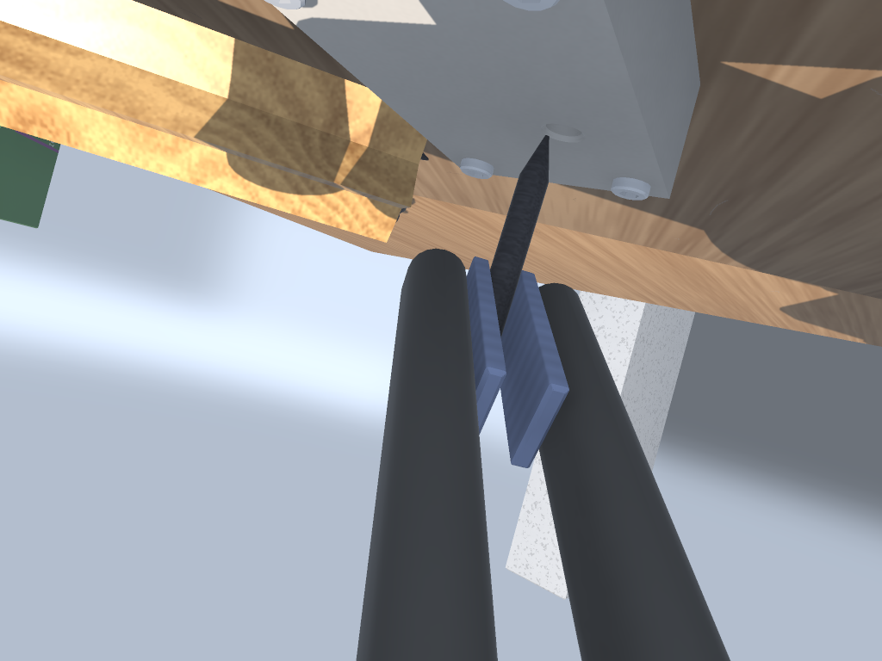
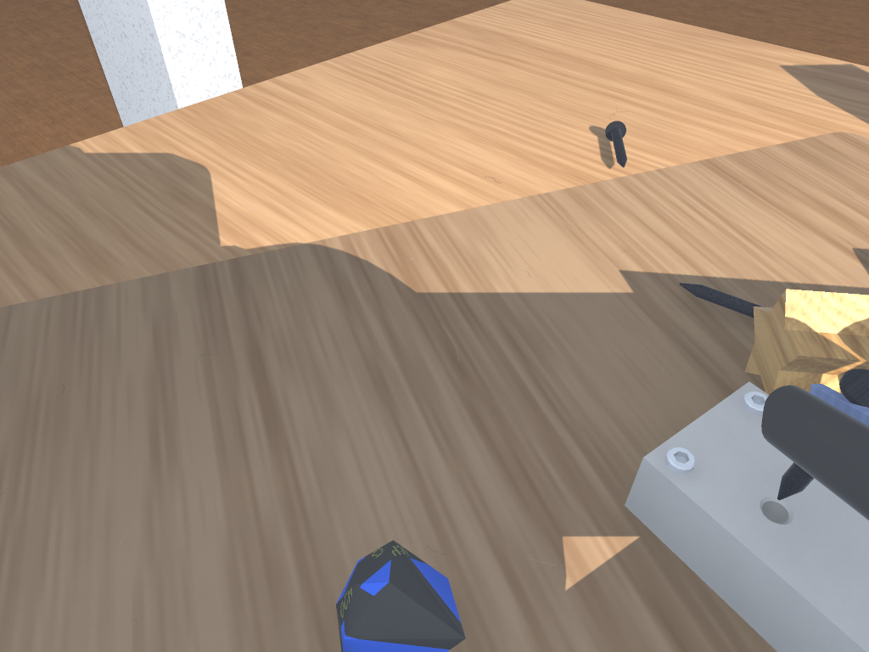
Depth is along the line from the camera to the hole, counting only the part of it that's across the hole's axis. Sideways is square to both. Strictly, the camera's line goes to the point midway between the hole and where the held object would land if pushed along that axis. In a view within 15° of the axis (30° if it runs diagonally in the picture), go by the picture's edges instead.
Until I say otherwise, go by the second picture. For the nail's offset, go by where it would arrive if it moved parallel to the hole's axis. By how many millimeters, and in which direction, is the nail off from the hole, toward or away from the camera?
2.8 mm away from the camera
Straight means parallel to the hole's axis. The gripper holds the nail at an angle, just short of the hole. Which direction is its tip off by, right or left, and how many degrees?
Left, 4 degrees
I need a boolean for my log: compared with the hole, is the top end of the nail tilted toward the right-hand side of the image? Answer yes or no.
yes
